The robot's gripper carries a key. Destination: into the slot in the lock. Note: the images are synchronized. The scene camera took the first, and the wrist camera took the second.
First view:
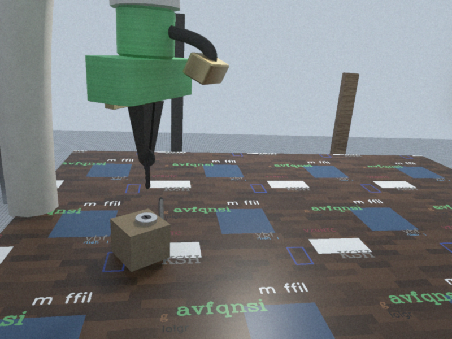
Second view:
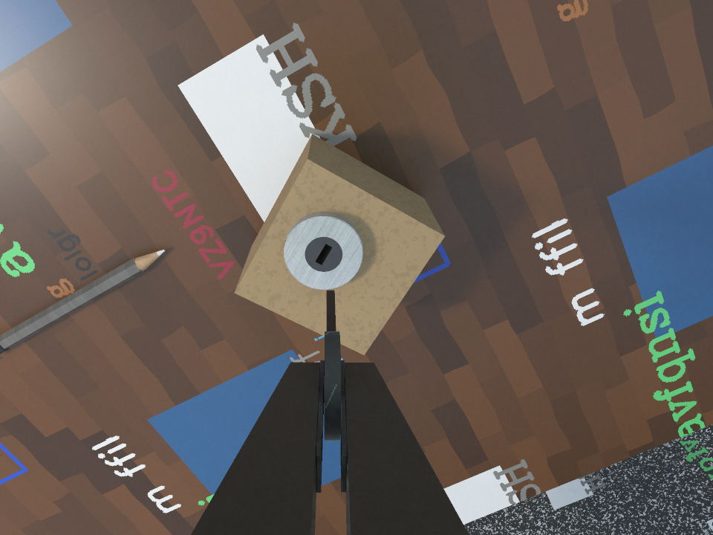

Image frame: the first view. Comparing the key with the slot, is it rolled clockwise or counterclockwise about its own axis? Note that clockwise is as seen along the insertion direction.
counterclockwise
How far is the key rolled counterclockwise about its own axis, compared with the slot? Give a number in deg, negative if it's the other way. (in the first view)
+29
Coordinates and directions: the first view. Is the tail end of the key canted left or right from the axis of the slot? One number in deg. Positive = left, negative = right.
+1
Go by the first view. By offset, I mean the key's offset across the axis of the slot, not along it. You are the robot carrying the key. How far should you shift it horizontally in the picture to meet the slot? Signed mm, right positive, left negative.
-2 mm
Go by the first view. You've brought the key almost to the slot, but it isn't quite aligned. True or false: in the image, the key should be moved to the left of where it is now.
True
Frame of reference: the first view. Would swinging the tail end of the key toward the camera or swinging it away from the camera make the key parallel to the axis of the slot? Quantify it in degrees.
0°
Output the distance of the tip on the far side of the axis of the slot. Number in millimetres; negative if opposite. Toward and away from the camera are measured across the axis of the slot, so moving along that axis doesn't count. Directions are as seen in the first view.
-4
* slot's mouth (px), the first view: [146, 217]
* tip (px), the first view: [147, 188]
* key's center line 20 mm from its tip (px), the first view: [147, 174]
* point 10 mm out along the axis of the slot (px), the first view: [146, 210]
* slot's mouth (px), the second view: [323, 254]
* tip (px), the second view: [330, 297]
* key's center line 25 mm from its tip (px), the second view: [331, 344]
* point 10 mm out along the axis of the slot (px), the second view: [323, 265]
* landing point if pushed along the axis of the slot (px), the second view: [330, 244]
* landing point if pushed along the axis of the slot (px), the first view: [147, 218]
